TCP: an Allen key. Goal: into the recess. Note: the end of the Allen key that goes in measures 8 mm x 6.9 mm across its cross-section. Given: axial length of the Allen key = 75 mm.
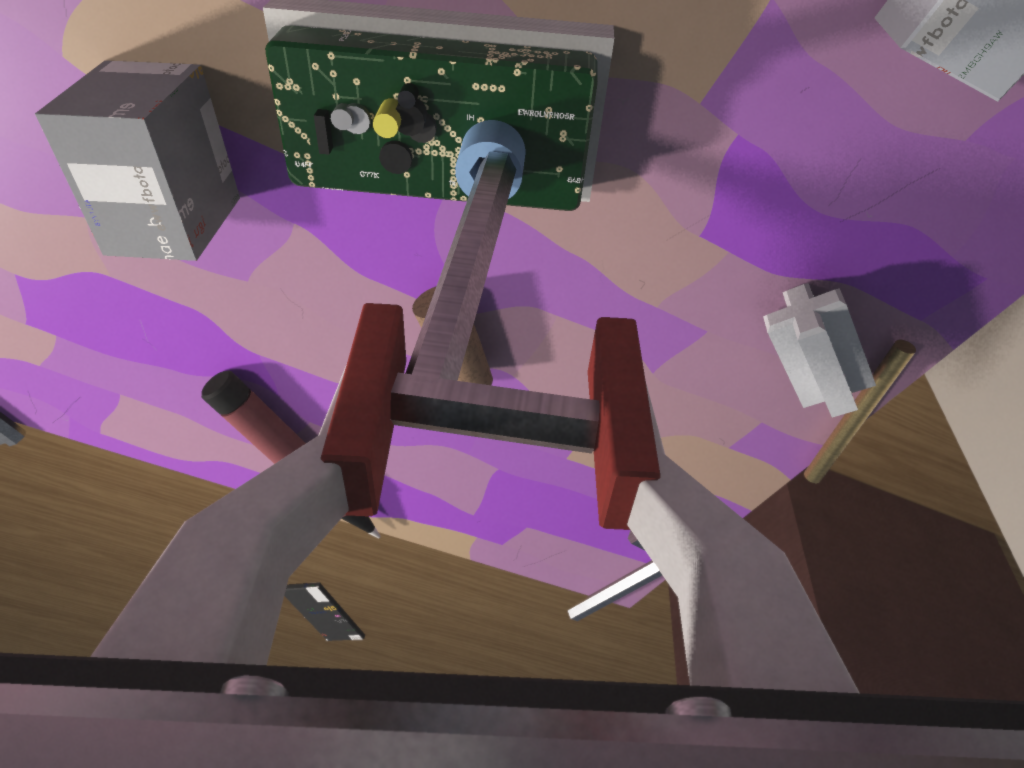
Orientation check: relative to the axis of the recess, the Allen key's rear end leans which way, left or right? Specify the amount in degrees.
left, 3°
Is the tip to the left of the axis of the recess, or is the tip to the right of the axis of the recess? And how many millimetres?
right, 2 mm
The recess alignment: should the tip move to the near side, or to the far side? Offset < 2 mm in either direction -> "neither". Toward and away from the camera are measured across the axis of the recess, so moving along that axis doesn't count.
far side
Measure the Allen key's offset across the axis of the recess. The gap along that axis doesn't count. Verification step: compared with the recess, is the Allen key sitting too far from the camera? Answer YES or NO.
NO
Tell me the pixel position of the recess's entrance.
[488, 173]
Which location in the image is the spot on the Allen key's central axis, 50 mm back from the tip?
[452, 310]
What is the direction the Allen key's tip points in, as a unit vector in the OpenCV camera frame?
[0.14, -0.70, 0.70]
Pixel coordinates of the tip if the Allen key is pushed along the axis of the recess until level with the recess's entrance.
[498, 165]
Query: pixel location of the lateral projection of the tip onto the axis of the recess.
[488, 174]
